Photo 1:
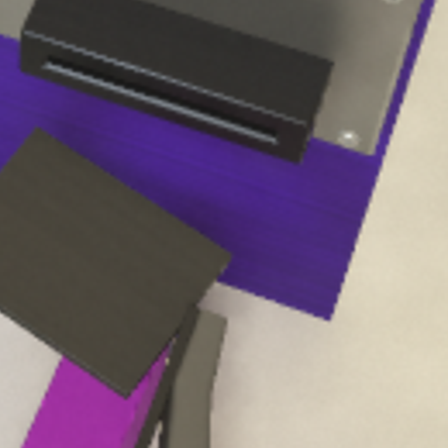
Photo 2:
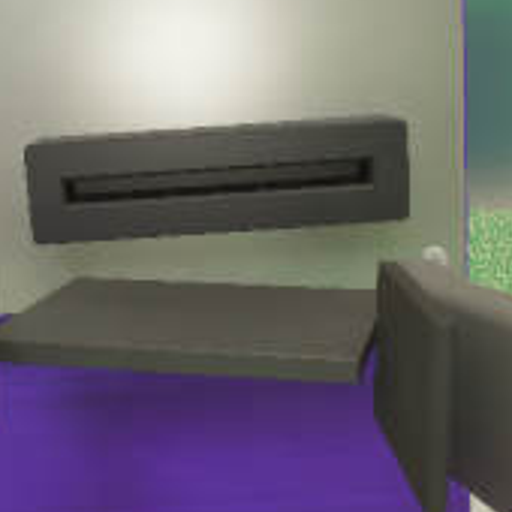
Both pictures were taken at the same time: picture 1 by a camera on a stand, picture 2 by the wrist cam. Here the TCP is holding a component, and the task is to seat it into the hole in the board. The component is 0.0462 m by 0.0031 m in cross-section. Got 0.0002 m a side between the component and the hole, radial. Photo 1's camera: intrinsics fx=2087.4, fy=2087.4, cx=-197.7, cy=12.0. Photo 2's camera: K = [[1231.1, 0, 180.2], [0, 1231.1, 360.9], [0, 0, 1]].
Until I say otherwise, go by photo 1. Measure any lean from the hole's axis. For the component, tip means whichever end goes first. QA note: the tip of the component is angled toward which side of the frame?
Right
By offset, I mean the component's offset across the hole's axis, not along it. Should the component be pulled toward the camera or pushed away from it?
pulled
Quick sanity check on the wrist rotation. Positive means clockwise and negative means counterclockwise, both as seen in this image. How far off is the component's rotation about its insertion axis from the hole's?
3.3°
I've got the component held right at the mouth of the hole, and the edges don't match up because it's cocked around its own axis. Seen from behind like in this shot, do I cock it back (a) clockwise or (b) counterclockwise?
b
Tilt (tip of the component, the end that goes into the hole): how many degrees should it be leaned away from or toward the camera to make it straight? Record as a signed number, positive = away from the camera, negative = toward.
2.7°
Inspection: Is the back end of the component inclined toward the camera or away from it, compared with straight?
The back end is inclined 2.7° away from the camera.
